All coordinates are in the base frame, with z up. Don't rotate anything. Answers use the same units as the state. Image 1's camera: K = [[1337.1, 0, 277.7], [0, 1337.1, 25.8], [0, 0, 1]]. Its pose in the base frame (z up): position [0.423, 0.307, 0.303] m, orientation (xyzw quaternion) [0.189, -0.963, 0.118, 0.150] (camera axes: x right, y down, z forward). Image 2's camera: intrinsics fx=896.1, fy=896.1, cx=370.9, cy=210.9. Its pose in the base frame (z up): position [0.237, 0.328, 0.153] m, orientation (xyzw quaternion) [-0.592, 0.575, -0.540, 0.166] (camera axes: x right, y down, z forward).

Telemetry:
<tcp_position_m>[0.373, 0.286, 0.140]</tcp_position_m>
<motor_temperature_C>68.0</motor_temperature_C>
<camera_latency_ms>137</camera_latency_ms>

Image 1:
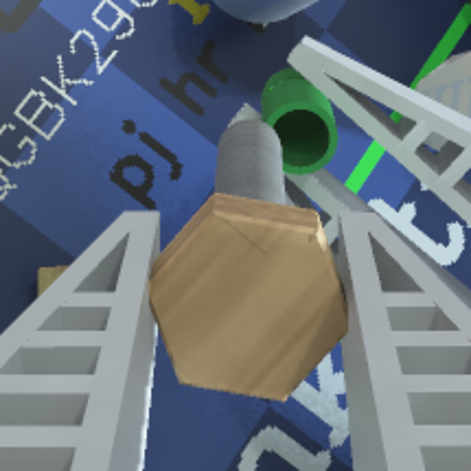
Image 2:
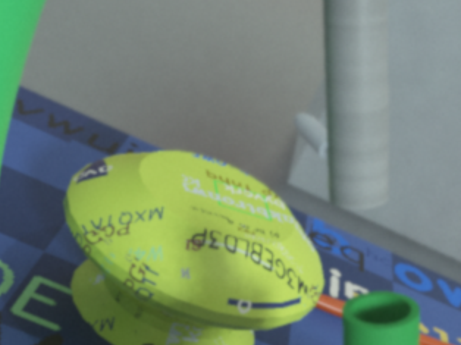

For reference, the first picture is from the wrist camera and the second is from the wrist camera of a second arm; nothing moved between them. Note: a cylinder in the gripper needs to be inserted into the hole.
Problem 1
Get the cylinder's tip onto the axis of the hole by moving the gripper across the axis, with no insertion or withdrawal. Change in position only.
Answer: [-0.009, -0.001, 0.002]
